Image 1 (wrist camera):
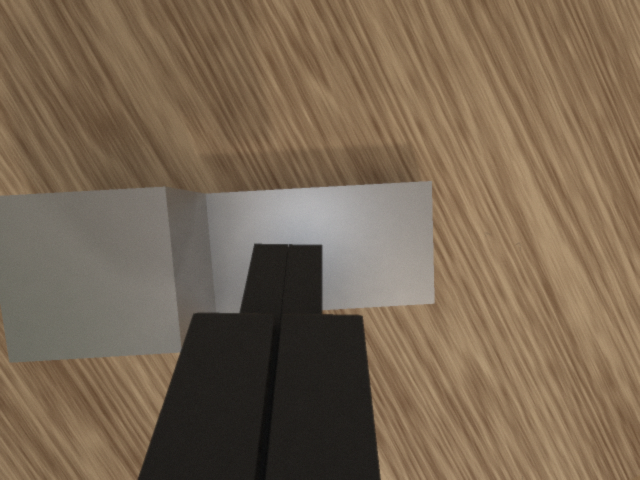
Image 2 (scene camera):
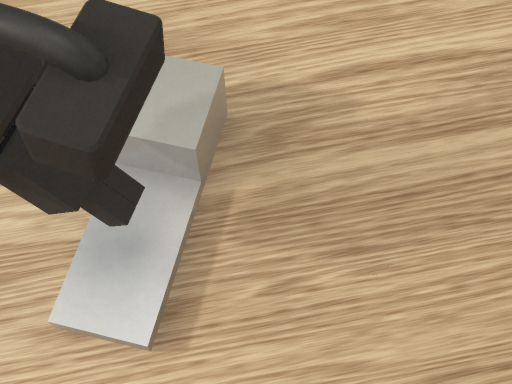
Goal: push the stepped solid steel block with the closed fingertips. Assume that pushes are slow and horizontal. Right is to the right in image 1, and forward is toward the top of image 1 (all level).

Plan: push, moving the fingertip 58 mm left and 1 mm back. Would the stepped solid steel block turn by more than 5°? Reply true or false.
false

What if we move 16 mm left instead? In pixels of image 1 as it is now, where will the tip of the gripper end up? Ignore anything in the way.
[249, 259]

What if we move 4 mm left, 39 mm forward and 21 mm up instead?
[267, 143]

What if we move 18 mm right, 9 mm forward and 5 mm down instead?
[335, 236]

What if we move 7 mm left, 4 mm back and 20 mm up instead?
[262, 281]

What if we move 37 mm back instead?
[290, 350]

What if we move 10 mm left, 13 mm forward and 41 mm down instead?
[277, 221]

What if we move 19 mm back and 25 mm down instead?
[294, 291]

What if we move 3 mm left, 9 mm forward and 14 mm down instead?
[284, 233]
